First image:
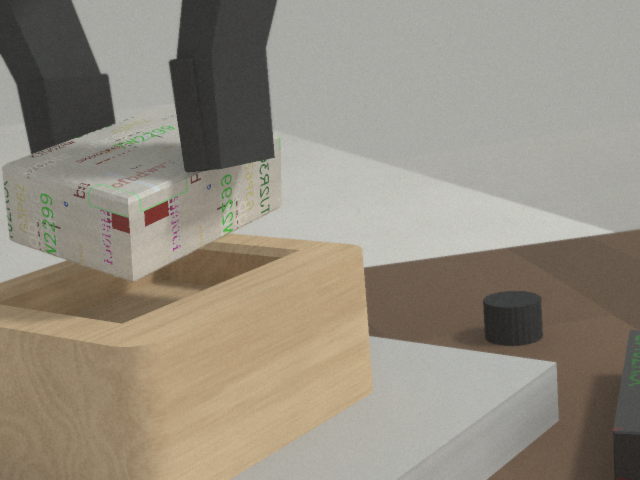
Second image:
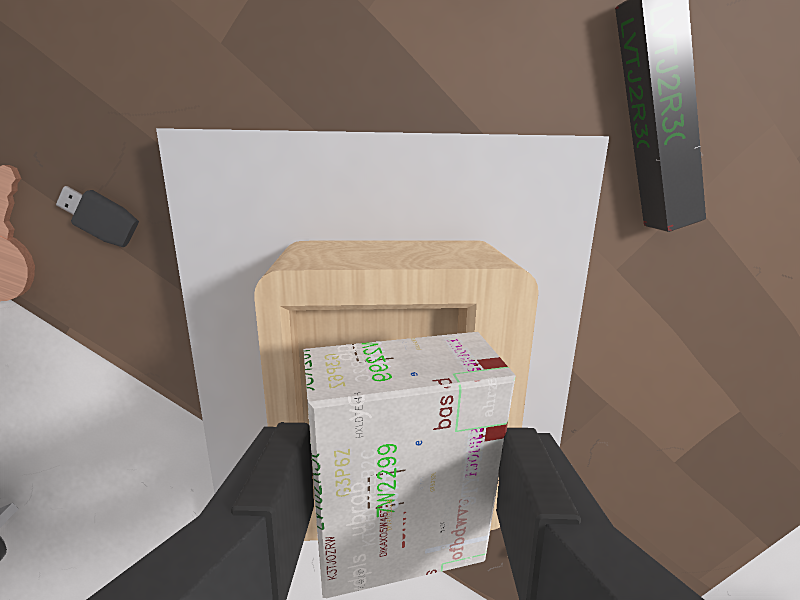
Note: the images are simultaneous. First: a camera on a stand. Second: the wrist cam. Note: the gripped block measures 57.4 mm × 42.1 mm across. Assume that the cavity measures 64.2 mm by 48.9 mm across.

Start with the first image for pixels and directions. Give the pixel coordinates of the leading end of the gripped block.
[150, 225]
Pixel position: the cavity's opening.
[141, 274]
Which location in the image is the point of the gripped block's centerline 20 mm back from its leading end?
[145, 152]
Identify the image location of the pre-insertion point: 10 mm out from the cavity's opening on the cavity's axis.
[137, 237]
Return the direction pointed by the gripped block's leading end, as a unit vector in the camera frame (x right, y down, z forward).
[0.00, 0.92, 0.40]
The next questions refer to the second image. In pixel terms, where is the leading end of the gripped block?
[391, 432]
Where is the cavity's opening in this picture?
[380, 414]
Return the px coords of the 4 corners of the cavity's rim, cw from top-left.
[287, 313], [469, 310], [456, 497], [302, 504]
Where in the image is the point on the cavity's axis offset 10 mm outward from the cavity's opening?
[381, 435]
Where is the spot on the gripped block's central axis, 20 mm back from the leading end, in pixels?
[411, 493]
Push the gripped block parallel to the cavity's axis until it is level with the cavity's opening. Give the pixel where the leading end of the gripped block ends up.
[389, 406]
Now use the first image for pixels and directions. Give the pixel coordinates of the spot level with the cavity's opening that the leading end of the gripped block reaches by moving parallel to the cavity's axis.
[155, 272]
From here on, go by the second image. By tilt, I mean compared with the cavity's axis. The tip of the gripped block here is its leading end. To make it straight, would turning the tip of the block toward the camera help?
No
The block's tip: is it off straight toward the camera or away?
Toward, by 6°.
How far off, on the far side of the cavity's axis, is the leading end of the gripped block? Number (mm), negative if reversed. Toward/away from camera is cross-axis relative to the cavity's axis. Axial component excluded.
-2.4
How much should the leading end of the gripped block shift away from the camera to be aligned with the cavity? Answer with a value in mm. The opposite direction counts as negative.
2.4
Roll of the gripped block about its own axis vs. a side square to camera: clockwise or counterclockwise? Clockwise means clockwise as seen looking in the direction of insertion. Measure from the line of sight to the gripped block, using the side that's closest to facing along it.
Clockwise
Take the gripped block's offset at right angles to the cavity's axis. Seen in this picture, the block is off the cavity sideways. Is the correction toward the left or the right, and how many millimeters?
Toward the left, 2.8 mm
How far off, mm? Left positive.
-2.8 mm
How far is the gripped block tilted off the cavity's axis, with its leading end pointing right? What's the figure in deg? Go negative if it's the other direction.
-9
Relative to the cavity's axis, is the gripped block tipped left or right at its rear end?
Right
